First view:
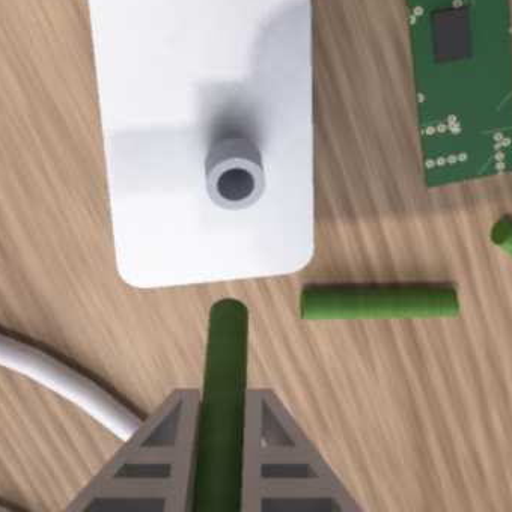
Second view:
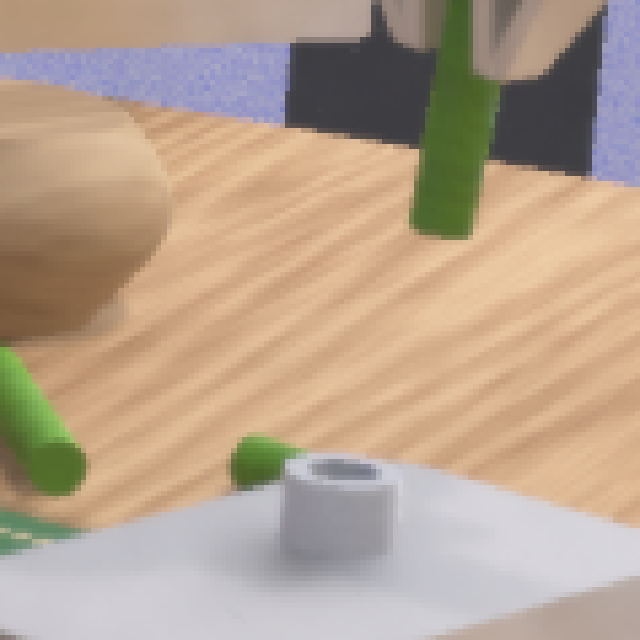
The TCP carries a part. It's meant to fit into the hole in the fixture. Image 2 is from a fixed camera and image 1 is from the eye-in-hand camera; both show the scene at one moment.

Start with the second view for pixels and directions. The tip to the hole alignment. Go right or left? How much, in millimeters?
6.5 mm left
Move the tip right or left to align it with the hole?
left
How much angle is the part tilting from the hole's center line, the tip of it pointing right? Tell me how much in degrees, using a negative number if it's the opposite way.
-5
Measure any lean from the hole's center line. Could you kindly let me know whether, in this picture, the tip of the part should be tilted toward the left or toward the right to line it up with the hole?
The tip should be tilted toward the right.
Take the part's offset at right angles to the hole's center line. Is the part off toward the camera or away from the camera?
away from the camera
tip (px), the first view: (229, 313)
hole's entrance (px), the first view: (235, 184)
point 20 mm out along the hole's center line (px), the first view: (244, 263)
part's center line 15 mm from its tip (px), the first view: (223, 402)
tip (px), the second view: (440, 228)
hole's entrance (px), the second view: (344, 470)
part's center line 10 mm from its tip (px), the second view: (460, 121)
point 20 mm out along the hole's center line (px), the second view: (363, 254)
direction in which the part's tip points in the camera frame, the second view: [-0.15, 0.91, 0.38]
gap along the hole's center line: 21.9 mm
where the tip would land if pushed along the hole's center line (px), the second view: (417, 464)
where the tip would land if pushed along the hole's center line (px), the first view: (222, 220)
